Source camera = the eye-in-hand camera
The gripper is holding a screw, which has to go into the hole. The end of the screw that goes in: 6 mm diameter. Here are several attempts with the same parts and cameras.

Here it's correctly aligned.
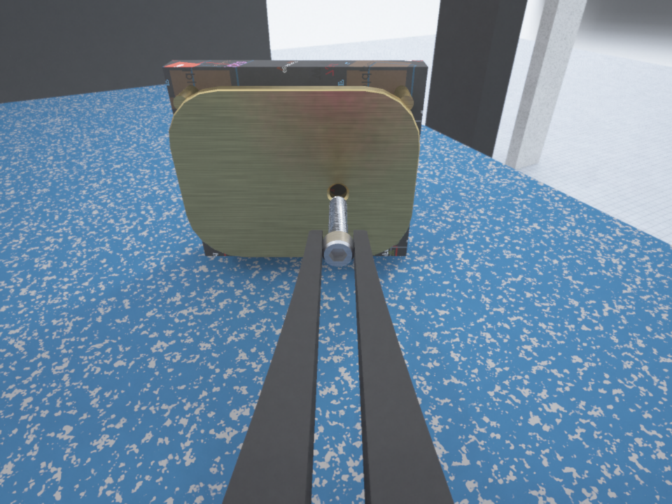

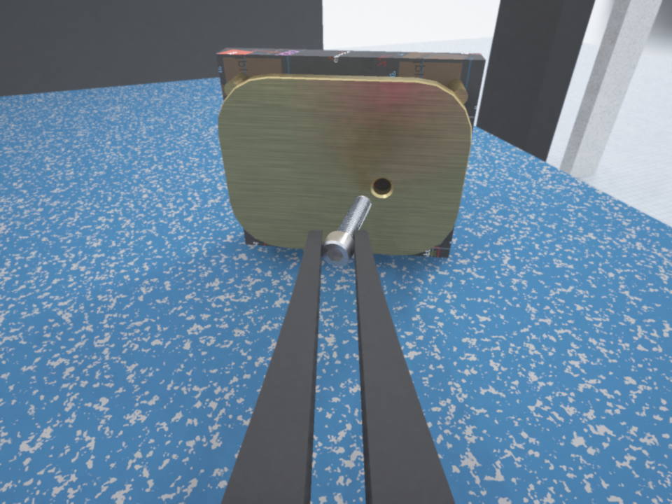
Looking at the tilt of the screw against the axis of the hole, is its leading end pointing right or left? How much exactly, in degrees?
right, 12 deg
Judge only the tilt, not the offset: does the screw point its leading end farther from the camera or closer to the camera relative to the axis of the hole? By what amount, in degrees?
closer, 3 deg
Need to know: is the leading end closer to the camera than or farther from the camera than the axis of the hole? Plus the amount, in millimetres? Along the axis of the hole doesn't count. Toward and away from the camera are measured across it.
farther, 2.8 mm
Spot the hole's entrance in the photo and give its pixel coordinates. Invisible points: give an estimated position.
(382, 187)
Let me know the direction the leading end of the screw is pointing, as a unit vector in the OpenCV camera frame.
[0.31, -0.58, 0.75]

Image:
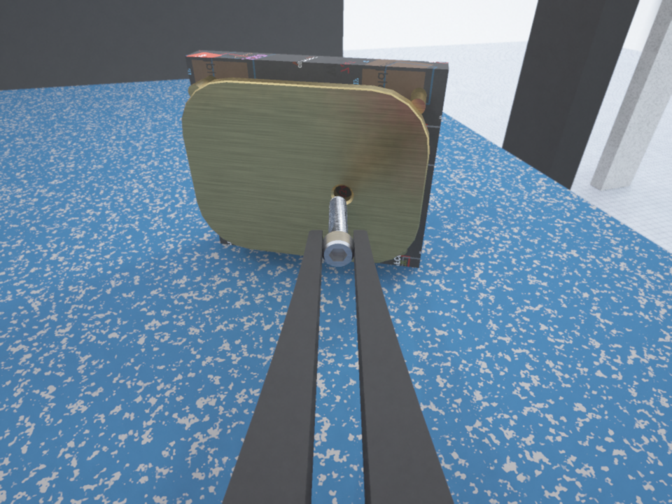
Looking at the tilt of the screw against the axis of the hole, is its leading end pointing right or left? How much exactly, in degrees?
left, 11 deg
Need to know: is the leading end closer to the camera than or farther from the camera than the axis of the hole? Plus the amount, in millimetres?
farther, 1.9 mm
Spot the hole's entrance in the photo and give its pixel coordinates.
(342, 194)
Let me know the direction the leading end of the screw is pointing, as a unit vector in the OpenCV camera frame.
[0.00, -0.58, 0.81]

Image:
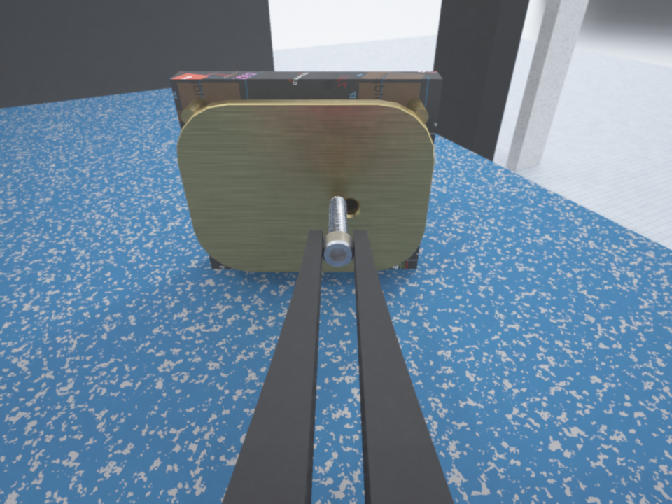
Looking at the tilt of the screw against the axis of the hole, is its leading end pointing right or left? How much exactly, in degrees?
0 deg
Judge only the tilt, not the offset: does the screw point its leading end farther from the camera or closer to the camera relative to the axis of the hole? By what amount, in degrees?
0 deg
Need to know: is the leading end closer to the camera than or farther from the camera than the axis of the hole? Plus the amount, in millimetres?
closer, 2.5 mm
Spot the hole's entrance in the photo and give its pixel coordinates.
(349, 207)
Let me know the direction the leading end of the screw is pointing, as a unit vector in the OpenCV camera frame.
[0.00, -0.58, 0.81]
